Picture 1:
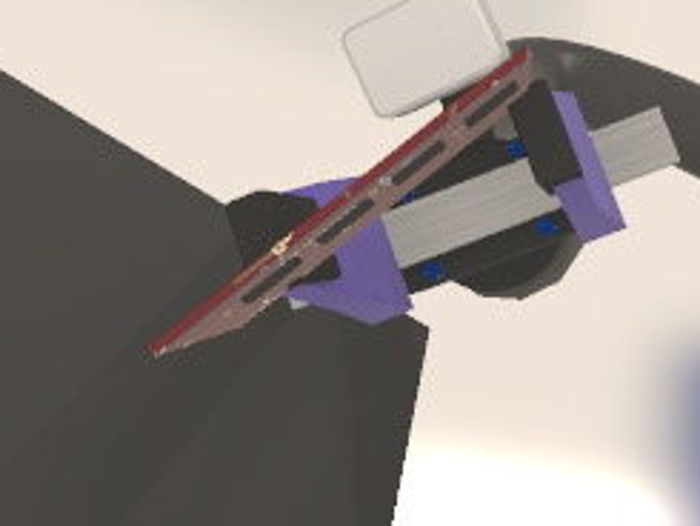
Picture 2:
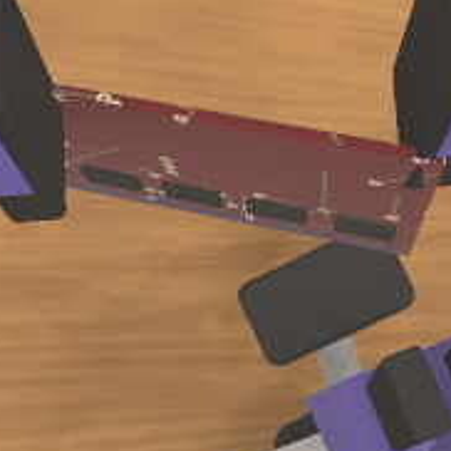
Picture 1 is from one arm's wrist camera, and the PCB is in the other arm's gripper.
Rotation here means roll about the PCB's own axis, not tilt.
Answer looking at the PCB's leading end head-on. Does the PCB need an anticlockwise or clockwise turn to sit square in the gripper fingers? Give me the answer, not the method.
clockwise
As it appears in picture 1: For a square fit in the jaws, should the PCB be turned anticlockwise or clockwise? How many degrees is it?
18° clockwise
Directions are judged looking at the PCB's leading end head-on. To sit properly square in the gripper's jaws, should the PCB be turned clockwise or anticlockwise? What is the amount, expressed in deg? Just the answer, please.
18° clockwise
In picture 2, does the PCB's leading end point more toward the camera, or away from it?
away
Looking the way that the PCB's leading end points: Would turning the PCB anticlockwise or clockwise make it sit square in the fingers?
anticlockwise
